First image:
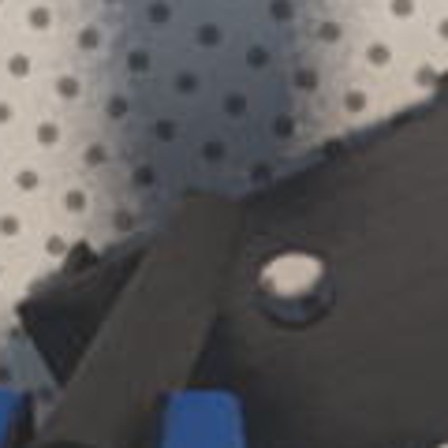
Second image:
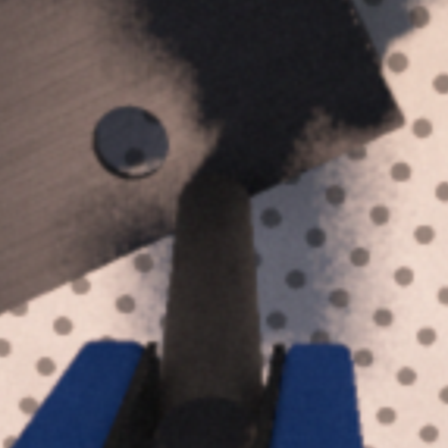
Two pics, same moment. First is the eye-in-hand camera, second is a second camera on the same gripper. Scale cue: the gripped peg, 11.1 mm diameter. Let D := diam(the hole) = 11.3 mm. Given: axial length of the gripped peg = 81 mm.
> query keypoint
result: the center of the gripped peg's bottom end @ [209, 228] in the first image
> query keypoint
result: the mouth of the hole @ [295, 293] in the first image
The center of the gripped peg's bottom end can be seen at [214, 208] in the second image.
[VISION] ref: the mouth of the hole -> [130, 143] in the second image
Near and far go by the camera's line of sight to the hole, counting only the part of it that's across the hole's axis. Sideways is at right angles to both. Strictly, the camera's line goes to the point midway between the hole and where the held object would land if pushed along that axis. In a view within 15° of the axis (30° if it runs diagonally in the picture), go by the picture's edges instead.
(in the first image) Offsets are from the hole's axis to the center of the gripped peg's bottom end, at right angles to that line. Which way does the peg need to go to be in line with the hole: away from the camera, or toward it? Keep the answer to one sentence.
It needs to go away from the camera.

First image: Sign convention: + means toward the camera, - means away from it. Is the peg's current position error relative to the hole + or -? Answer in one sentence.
The error is +.

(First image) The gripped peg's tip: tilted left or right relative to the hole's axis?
right

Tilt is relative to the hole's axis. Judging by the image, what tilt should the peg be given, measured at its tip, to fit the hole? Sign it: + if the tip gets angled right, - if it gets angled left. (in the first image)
-6°

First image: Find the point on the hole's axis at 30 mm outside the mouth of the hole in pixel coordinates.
[298, 377]

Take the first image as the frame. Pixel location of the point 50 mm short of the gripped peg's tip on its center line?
[137, 366]

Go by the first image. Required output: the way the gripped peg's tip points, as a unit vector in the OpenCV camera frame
[0.11, -0.32, 0.94]

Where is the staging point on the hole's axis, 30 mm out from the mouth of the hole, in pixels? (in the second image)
[89, 198]

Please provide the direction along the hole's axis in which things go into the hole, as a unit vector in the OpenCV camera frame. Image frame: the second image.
[0.00, -0.29, 0.96]

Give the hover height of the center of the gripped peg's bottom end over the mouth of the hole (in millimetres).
0.8 mm

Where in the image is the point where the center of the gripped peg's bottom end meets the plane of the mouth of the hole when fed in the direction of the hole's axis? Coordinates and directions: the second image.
[215, 207]

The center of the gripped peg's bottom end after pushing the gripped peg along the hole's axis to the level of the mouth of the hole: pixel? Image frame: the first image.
[209, 227]

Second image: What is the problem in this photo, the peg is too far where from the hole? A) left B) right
B

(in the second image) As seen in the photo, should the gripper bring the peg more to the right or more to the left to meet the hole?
It should bring it more to the left.
